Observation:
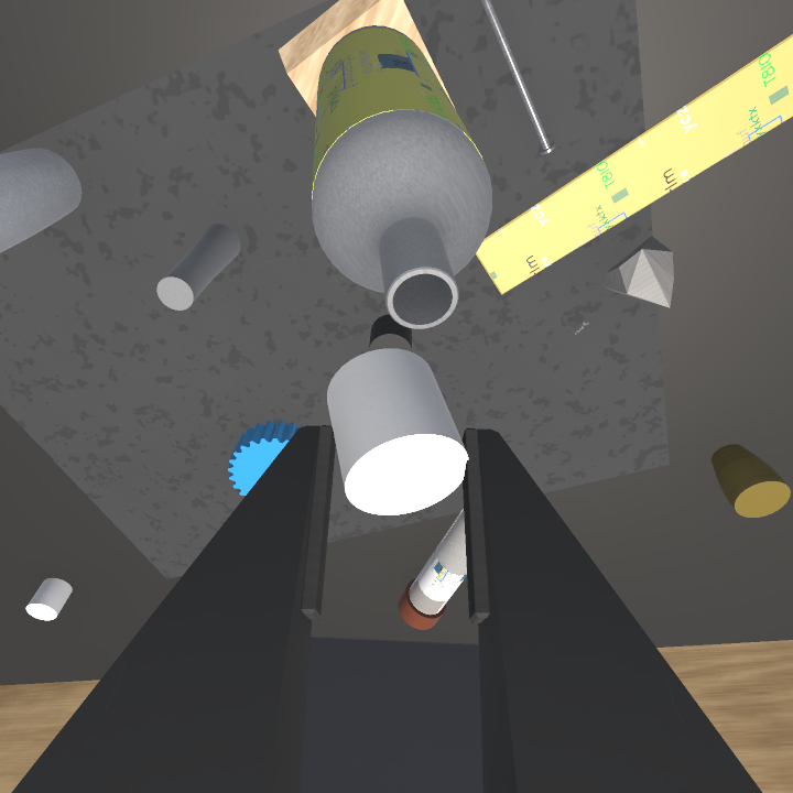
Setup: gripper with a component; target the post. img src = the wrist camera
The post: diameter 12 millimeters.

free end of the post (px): (422, 300)
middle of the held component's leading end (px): (380, 390)
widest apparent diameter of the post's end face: 74 px
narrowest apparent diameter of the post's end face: 61 px
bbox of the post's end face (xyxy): [386, 267, 458, 330]
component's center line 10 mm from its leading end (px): (394, 435)
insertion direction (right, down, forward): [-0.09, -0.70, 0.71]
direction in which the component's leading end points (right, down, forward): [-0.23, -0.69, 0.69]
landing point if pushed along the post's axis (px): (376, 350)
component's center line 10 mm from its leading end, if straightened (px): (385, 436)
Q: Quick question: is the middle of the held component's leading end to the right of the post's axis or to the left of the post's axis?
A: left
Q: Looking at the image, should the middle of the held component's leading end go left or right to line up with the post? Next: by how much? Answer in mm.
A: 9.0 mm right
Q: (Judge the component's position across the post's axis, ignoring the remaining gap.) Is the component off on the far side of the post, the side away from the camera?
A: Yes
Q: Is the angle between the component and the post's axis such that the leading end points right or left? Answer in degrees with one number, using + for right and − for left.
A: -8
